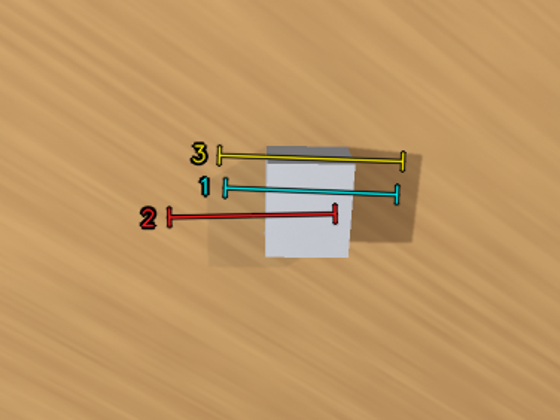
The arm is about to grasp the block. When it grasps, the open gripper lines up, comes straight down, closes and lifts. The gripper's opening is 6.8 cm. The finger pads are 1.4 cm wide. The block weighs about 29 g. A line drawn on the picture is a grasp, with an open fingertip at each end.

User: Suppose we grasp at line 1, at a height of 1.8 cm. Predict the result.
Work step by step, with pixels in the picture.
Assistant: Open fingertips: (225, 187) and (397, 194)
Way in: clear.
The fingers overlap it by 0.7 cm from their tips.
Width at the pads: 3.2 cm
Once gripped, the pads press on it head-on.
Weight: about 29 g
Center of mass: (306, 201), 0.6 cm horizontally from the middle of where it's gripped
The pads can hold that.
Answer: It's held firmly, and lifts cleanly.
